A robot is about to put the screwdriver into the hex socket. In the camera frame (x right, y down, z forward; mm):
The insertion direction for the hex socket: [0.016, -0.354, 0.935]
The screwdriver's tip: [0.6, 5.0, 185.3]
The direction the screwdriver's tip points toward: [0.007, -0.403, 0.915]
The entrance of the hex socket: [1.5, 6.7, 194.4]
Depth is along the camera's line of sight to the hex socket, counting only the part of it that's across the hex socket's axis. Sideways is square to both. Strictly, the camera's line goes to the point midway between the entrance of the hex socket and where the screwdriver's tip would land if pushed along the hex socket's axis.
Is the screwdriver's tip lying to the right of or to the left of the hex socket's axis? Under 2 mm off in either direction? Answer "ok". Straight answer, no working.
ok

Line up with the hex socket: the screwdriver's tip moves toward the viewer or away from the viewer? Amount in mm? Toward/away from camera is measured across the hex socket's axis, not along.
4.7 mm away

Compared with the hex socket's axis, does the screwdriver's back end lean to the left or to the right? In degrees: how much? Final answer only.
0.6 degrees right

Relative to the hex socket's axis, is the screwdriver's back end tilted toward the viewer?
No
